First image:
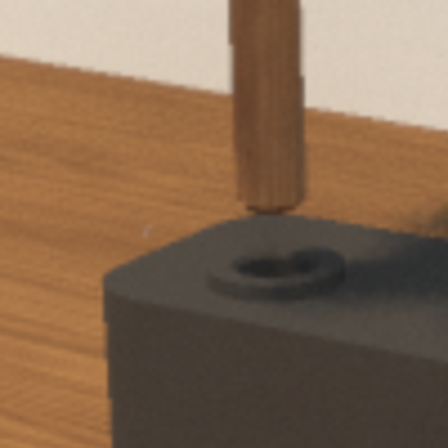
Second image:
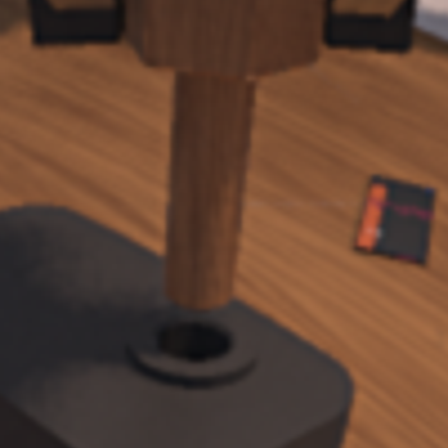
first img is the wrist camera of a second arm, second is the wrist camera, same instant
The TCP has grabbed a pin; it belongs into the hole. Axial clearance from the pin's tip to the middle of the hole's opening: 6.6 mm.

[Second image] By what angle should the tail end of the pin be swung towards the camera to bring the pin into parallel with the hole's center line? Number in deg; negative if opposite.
-2
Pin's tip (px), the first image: (272, 208)
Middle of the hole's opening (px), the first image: (275, 263)
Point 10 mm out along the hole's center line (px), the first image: (272, 182)
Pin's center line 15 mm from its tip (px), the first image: (267, 84)
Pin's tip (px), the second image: (197, 298)
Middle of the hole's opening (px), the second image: (193, 338)
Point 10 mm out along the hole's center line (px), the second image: (199, 271)
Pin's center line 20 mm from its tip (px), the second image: (209, 154)
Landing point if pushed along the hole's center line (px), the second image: (194, 341)
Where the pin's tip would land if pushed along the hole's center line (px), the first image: (274, 261)
